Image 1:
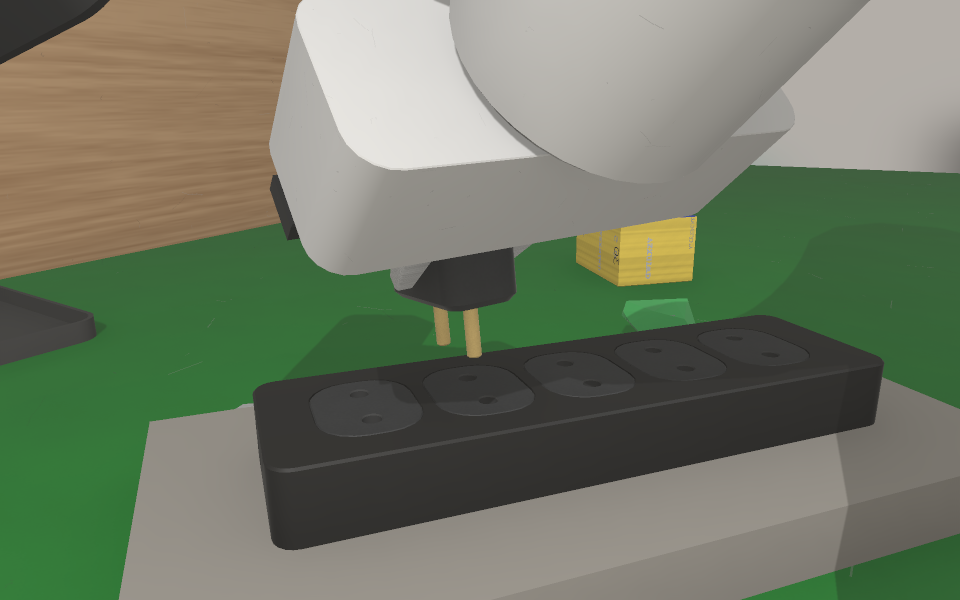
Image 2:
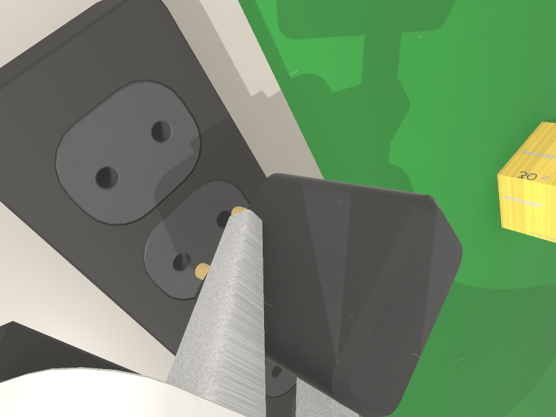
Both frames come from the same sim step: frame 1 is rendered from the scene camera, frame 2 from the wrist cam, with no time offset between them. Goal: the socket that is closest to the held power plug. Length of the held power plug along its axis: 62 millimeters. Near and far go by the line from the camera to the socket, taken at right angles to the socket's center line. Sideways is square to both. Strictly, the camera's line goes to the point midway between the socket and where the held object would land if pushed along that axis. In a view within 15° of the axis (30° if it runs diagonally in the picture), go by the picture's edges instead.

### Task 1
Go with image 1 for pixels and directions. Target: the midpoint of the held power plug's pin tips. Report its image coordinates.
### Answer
(458, 350)

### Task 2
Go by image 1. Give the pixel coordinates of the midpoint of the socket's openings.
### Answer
(477, 388)

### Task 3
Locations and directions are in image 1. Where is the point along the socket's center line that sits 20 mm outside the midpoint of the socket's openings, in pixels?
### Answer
(476, 327)

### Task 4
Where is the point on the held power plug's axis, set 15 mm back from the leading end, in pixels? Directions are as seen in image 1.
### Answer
(454, 302)

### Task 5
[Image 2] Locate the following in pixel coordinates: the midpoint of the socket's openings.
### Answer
(204, 240)

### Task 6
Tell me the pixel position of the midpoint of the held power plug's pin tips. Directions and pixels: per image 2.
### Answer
(218, 241)

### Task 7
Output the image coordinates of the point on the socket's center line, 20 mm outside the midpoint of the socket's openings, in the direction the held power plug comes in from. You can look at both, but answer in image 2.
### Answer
(241, 262)

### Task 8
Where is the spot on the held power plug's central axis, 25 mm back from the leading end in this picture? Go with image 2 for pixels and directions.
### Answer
(278, 262)

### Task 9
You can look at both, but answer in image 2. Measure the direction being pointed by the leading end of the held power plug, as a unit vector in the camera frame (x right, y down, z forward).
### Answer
[-0.68, -0.16, 0.72]

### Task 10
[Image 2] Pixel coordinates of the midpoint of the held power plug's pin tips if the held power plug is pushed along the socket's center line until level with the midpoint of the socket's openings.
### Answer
(194, 227)

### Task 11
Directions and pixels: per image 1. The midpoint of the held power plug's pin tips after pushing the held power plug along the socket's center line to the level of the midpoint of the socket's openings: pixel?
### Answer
(459, 390)

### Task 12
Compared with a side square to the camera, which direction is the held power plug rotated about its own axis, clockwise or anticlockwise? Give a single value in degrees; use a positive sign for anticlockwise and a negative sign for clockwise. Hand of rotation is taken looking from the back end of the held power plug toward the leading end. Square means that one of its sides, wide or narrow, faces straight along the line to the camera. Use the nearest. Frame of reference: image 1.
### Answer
28.3

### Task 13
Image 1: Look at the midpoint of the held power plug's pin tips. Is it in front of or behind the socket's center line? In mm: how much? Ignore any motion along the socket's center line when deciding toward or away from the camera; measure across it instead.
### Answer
2 mm in front

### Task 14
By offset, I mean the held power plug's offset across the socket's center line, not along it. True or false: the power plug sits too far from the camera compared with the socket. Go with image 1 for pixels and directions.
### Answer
False

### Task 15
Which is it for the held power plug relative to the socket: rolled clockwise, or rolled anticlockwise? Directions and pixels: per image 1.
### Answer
Anticlockwise

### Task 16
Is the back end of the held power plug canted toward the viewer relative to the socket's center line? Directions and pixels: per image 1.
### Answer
No

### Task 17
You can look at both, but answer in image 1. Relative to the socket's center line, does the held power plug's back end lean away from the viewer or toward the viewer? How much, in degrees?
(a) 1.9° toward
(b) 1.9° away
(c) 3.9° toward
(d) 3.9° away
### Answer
d

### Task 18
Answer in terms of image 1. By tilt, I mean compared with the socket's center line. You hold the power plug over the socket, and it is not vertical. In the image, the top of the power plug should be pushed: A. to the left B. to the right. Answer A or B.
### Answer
B

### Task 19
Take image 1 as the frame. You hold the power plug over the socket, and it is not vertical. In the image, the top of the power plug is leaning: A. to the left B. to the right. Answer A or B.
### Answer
A

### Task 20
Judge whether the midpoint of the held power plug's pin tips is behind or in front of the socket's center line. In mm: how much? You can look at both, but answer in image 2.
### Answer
6 mm in front

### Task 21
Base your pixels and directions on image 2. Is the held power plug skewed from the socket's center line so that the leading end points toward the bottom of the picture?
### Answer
Yes
